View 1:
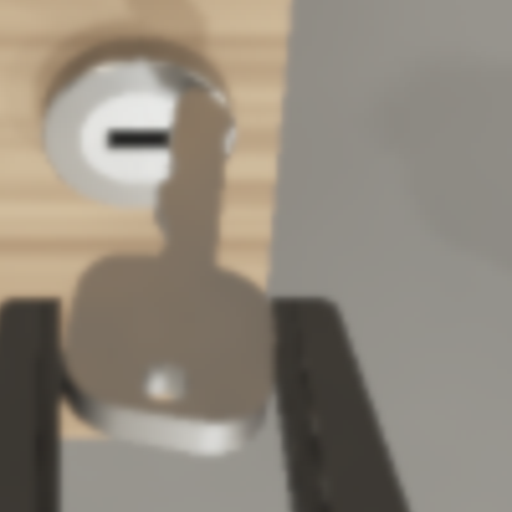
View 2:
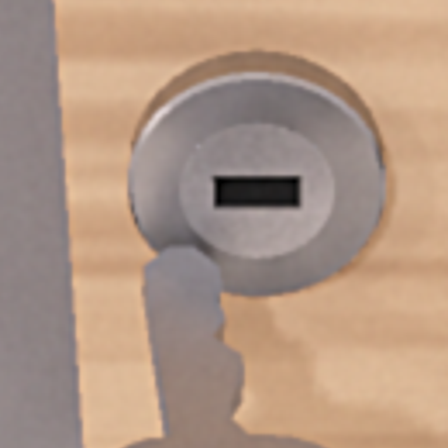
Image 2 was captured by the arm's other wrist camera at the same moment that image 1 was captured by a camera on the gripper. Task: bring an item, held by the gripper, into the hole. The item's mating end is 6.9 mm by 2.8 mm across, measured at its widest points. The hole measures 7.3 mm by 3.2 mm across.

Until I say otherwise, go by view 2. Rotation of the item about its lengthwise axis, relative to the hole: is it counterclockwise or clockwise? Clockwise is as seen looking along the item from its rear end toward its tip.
Clockwise

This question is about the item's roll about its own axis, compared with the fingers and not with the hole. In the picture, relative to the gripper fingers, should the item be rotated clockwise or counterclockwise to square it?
It should be rotated counterclockwise.

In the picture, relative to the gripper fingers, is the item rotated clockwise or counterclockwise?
It's rotated clockwise.

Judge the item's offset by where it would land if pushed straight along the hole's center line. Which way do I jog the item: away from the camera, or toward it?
toward

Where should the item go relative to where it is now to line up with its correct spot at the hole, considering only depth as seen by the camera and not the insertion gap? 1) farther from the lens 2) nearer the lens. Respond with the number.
2

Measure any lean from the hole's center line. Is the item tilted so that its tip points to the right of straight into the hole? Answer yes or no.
no

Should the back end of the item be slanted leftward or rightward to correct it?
It should be slanted leftward.

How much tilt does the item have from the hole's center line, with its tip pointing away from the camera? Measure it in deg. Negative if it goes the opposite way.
0
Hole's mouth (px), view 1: (138, 138)
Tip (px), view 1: (199, 99)
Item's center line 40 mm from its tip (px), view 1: (164, 384)
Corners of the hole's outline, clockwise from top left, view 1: (106, 127), (172, 127), (171, 149), (106, 149)
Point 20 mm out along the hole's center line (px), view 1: (145, 270)
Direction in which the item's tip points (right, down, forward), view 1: [0.14, -0.51, 0.85]
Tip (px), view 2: (180, 260)
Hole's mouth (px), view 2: (256, 191)
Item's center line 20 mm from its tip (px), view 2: (207, 401)
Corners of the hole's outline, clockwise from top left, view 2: (212, 175), (301, 175), (300, 208), (213, 208)
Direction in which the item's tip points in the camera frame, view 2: [-0.14, -0.52, 0.84]
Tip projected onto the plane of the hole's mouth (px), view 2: (180, 256)
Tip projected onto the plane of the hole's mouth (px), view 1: (199, 94)

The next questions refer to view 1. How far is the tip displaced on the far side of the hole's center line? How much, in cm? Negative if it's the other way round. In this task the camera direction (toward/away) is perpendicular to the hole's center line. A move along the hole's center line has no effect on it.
-0.57

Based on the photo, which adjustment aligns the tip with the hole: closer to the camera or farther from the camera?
Farther
